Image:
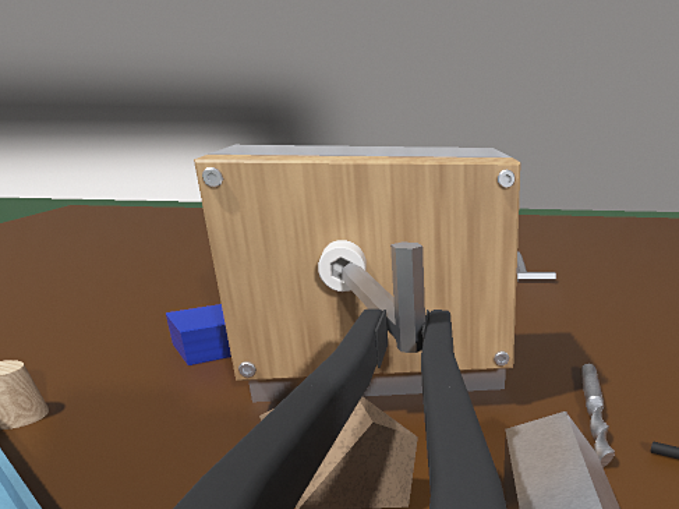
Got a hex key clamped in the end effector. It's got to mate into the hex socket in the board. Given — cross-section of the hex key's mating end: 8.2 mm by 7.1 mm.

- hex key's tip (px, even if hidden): [351, 273]
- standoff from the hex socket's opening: 0.2 cm
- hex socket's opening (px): [341, 269]
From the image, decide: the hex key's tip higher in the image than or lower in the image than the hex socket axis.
lower
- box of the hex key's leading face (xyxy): [342, 263, 360, 282]
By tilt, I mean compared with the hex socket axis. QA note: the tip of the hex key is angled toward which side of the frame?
Left
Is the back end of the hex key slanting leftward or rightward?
It slants rightward.
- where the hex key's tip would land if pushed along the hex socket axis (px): [352, 271]
